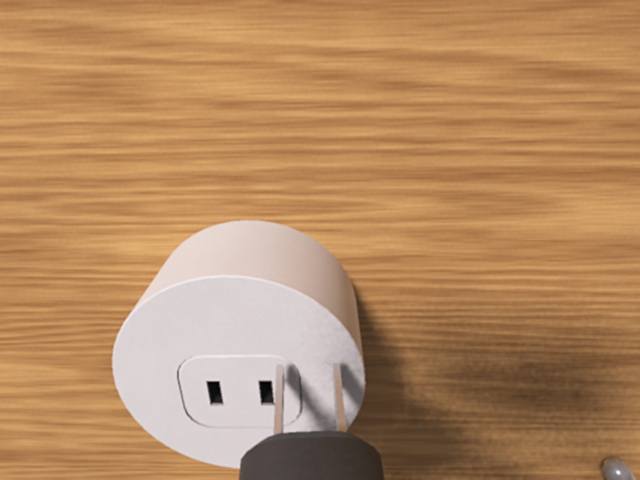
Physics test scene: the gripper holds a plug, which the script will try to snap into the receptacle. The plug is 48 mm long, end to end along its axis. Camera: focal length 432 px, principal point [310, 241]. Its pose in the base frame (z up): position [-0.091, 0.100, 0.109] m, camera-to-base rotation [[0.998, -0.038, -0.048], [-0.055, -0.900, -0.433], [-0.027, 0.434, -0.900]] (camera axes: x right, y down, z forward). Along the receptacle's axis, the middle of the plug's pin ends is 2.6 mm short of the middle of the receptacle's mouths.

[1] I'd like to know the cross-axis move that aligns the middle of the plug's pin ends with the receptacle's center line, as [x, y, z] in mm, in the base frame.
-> [-17.2, -8.9, 0.0]

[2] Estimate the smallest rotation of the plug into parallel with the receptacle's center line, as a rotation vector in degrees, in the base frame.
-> [-12, -3, 0]

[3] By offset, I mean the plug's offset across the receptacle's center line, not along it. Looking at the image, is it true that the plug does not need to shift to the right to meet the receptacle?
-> Yes

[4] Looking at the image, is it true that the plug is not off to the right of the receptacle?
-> No

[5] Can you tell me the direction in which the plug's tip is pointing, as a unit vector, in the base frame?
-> [-0.04, 0.20, -0.98]

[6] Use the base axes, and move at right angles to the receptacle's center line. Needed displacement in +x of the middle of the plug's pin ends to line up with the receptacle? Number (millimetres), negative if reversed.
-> -17

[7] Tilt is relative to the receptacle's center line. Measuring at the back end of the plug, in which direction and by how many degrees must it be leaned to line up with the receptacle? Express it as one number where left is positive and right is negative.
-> +4.7°

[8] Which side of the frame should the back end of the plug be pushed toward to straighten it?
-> Left

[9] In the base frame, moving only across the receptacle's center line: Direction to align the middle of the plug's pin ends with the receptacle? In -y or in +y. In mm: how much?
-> 9 mm -y

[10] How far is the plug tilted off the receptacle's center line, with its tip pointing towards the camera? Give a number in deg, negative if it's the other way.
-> 10.9

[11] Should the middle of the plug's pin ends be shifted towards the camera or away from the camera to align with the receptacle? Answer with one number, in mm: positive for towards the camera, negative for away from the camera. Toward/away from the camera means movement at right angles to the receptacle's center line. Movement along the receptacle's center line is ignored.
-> -12

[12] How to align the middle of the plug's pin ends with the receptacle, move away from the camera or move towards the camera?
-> Away
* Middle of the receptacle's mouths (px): [240, 393]
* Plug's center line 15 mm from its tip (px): [310, 434]
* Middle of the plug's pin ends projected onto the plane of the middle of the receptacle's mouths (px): [308, 363]
